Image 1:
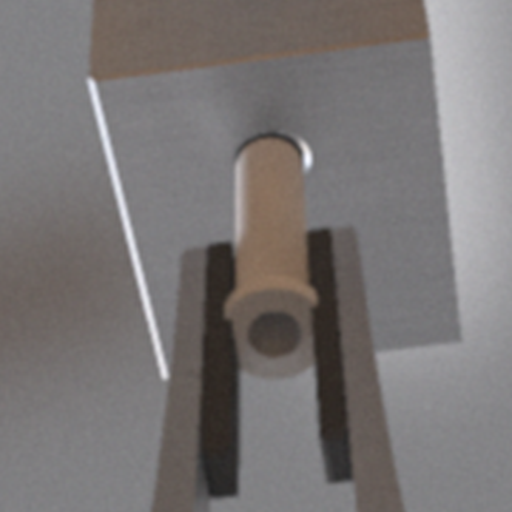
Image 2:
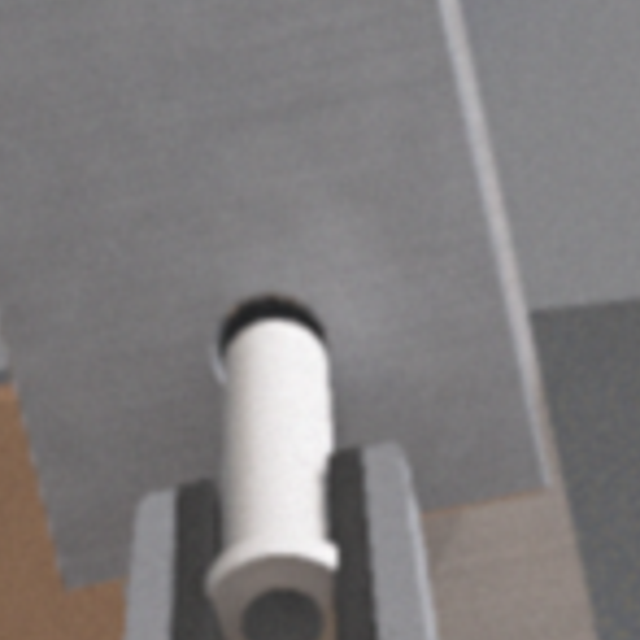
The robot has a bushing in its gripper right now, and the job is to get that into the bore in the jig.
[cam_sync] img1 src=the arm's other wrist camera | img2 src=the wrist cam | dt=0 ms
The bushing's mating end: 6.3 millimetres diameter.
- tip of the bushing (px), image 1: (269, 168)
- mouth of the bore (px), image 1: (271, 161)
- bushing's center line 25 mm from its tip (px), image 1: (273, 305)
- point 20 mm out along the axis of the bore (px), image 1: (281, 313)
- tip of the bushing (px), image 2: (274, 368)
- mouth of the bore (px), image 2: (270, 349)
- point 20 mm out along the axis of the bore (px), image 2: (256, 421)
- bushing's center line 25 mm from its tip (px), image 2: (281, 578)
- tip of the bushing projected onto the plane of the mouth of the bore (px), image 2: (275, 362)
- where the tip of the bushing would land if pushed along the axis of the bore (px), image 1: (268, 154)
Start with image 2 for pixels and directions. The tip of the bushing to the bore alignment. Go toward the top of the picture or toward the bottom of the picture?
up
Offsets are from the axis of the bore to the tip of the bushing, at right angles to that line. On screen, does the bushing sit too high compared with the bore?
No
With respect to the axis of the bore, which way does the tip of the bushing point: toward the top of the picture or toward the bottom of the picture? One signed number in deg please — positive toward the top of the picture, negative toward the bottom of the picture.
14.9
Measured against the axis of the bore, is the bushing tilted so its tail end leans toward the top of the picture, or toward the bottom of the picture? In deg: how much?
down, 14.9°
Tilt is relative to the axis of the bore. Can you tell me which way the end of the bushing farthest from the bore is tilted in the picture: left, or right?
Right
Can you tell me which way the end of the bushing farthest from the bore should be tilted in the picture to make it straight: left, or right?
Left
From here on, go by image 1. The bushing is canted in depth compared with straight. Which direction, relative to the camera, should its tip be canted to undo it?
Toward the camera
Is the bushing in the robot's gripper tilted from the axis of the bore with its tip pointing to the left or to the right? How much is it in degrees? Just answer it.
right, 0.8°
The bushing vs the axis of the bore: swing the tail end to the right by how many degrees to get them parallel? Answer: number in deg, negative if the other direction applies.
0.8
